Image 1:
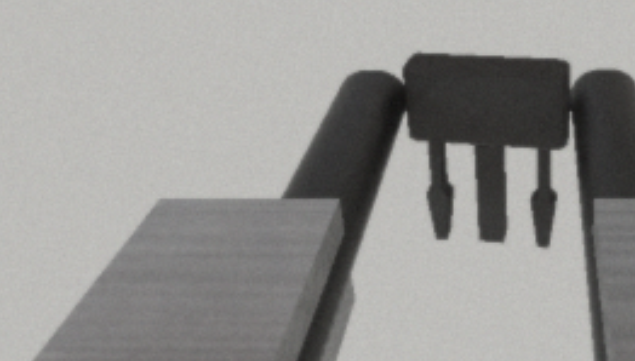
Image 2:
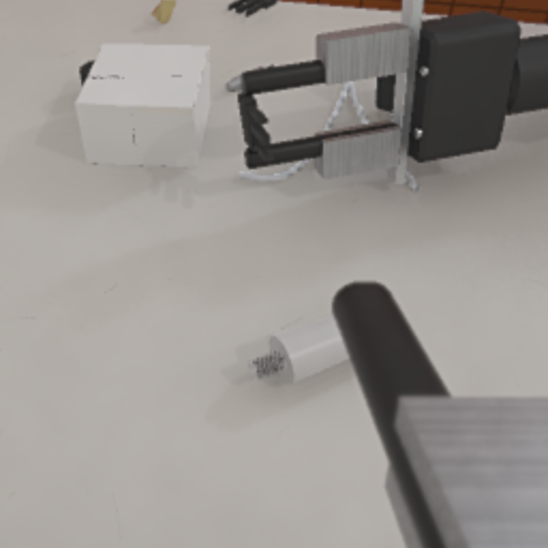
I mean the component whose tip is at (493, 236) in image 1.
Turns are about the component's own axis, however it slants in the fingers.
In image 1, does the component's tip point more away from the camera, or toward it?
away
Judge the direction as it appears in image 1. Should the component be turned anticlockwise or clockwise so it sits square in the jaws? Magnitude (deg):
anticlockwise, 7°
